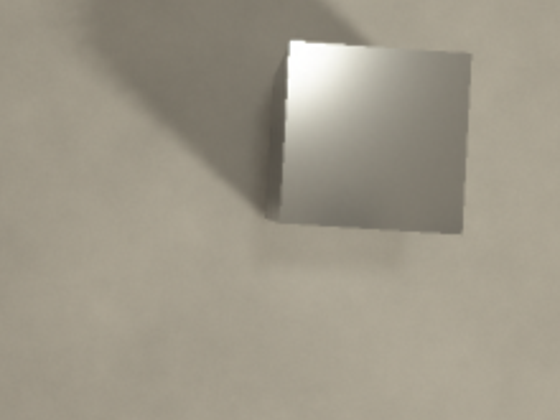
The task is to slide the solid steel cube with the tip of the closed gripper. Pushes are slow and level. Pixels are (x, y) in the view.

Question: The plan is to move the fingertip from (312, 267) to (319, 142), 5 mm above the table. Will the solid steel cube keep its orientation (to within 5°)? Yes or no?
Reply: No
